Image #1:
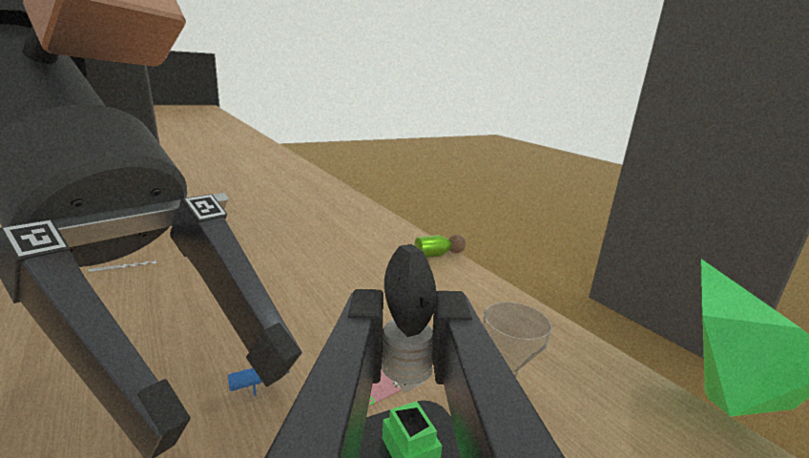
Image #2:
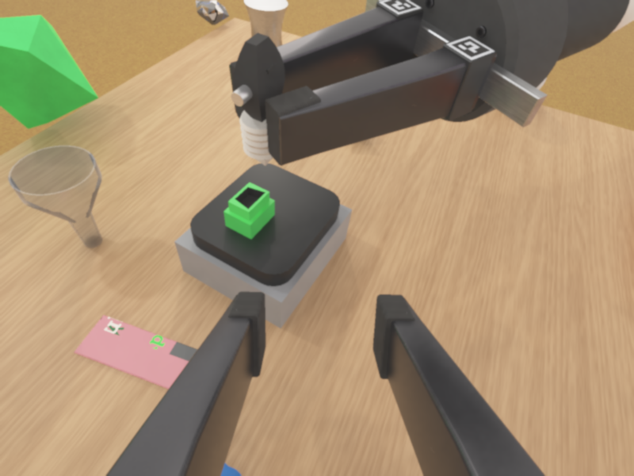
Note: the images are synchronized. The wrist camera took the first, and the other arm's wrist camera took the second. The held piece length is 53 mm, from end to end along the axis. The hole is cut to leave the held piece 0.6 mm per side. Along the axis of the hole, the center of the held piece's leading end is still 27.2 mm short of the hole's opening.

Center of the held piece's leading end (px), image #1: [406, 379]
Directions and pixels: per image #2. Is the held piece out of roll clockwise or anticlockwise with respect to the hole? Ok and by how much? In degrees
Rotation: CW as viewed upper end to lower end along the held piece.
Anticlockwise, 1 degree
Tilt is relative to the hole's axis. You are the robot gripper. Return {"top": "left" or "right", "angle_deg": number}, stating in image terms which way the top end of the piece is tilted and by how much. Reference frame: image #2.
{"top": "left", "angle_deg": 3}
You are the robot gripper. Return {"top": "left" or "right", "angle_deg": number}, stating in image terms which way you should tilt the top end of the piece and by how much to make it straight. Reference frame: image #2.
{"top": "right", "angle_deg": 3}
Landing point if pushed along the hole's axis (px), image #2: [266, 197]
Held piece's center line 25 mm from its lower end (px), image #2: [262, 107]
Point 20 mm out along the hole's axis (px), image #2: [247, 165]
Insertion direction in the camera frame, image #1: [-0.06, 0.93, 0.36]
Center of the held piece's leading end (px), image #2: [265, 154]
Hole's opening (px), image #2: [249, 196]
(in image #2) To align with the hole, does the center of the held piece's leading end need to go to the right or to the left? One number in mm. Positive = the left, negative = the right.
8.7
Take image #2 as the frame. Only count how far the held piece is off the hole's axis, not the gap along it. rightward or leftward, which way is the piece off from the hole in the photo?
rightward
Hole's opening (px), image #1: [412, 420]
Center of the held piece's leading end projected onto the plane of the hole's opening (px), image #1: [402, 434]
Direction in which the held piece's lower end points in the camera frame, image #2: [-0.05, 0.59, 0.80]
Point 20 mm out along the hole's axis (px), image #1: [416, 381]
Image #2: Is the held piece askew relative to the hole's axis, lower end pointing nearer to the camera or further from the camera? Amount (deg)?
Further, 4 degrees
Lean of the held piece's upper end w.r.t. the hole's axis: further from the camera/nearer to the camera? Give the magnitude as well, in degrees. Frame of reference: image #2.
Nearer, 4 degrees
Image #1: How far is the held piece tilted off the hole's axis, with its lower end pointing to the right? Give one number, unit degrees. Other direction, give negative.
2
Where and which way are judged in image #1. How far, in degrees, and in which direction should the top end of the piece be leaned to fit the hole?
2° to the right
